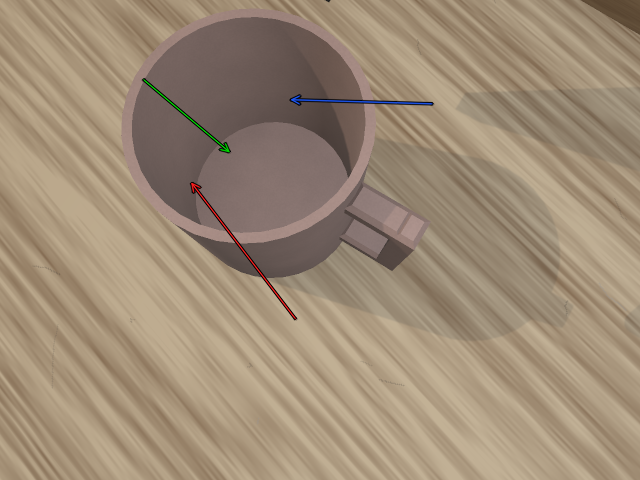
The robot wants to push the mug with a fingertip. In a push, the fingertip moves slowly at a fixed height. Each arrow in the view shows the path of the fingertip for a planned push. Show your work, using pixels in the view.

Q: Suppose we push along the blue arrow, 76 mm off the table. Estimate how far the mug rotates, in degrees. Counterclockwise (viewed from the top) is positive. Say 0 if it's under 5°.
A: Center of mass: (276, 178)
Path: (432, 103) to (291, 99)
Looking along the push, its line passes 15 mm right of the center of mass.
Pushing on the right turns it counterclockwise.
Answer: 23
